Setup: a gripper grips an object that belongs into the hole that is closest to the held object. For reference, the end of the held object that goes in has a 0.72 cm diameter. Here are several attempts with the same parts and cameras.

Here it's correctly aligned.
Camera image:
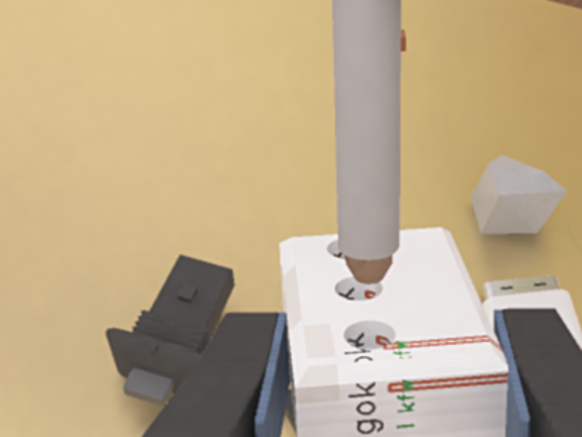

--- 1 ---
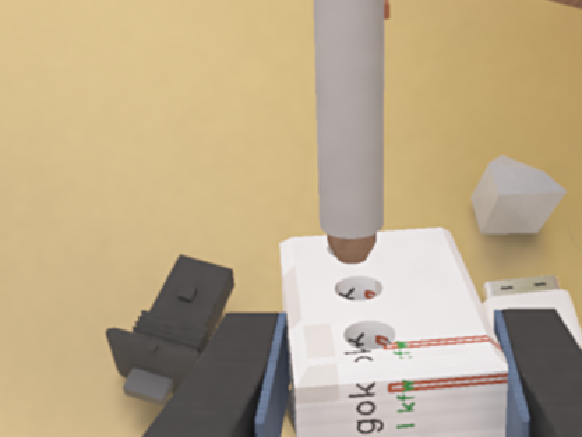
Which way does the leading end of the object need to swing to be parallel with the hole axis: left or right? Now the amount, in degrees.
0°

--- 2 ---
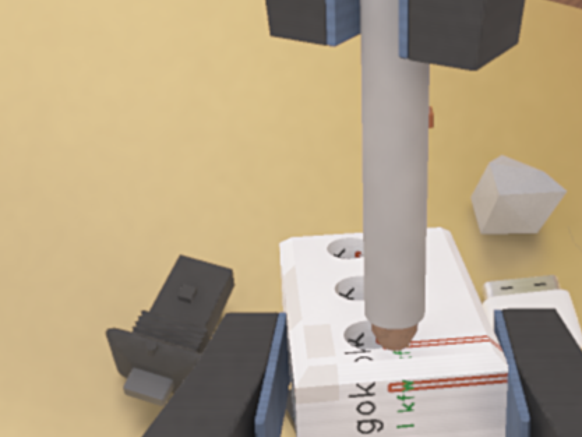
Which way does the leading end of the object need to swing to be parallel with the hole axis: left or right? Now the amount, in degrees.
0°

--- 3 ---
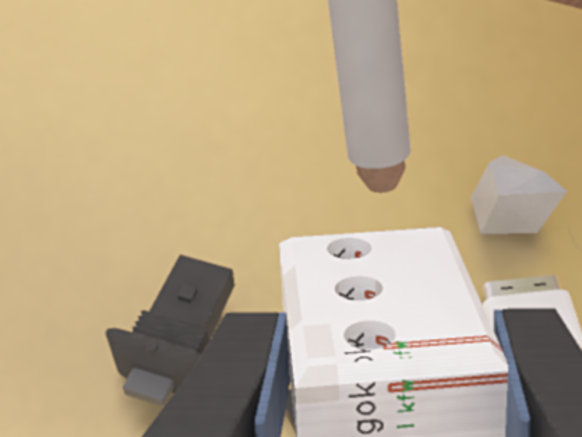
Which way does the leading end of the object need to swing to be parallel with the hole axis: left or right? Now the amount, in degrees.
Left, 5°

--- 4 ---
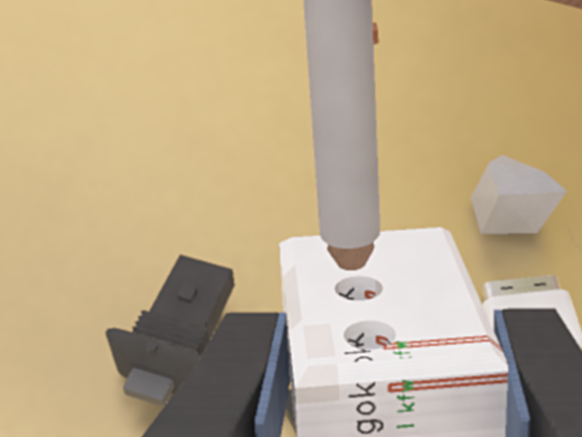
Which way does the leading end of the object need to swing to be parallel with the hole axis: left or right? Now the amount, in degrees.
Left, 2°

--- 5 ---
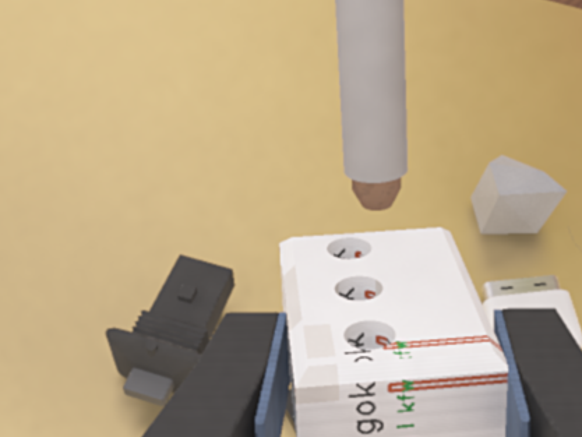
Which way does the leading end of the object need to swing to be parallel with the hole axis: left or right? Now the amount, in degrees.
Left, 2°
